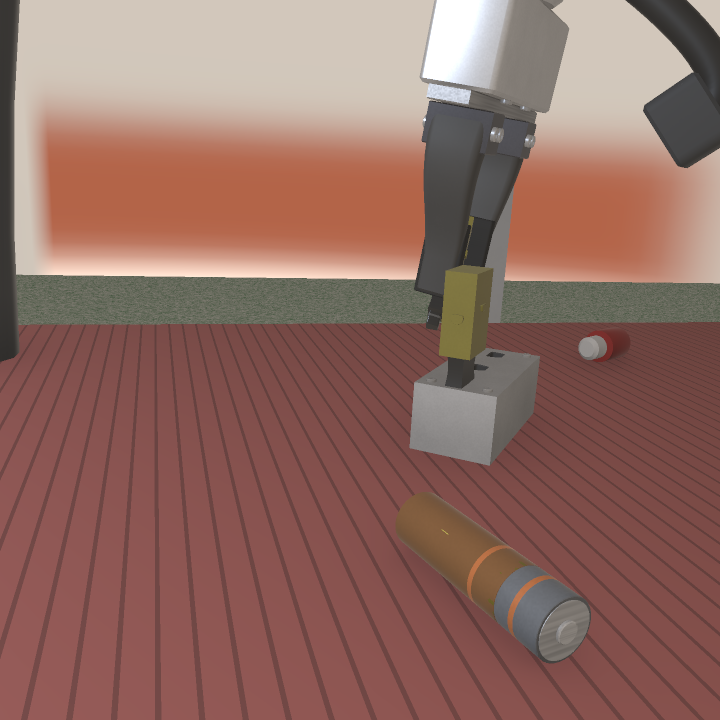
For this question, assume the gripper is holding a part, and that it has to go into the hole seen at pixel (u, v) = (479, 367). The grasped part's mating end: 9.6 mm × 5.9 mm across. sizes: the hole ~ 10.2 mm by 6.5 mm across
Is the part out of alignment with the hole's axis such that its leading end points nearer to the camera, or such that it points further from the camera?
Nearer
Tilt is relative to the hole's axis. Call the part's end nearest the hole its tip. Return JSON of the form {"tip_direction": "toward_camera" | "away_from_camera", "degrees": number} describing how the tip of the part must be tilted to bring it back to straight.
{"tip_direction": "away_from_camera", "degrees": 29}
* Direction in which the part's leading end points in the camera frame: [-0.27, 0.94, -0.21]
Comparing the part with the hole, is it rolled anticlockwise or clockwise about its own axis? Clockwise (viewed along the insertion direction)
Anticlockwise
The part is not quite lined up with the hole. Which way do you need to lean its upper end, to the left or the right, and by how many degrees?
To the left, 9°
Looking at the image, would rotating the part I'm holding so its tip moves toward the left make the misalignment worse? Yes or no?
Yes
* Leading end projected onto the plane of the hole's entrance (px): (429, 355)
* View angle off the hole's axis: 75°
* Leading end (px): (431, 327)
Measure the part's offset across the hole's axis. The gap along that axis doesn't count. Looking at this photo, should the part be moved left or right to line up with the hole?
It should be moved right.
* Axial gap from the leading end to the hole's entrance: 1.37 cm
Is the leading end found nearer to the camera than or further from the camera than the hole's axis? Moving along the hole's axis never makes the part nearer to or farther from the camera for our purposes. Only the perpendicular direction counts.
Further
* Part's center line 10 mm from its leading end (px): (437, 307)
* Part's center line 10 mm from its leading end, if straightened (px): (433, 306)
